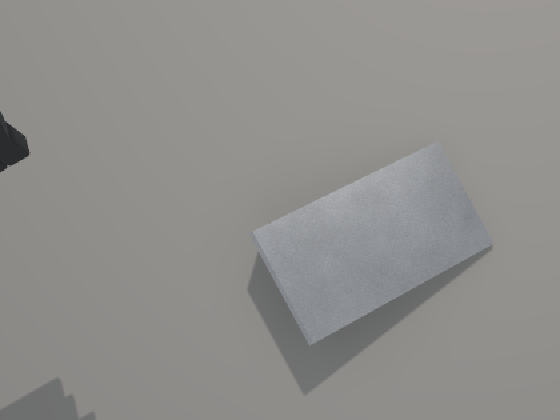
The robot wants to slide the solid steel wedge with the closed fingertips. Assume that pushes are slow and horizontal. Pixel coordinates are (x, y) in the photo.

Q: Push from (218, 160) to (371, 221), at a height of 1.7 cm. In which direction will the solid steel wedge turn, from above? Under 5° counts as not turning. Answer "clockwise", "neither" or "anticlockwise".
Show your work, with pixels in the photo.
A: In the photo, it goes mostly right.
The center of mass is at (352, 252).
The push's line passes above the center of mass.
Pushing right, above the center of mass, turns it clockwise.
Answer: clockwise
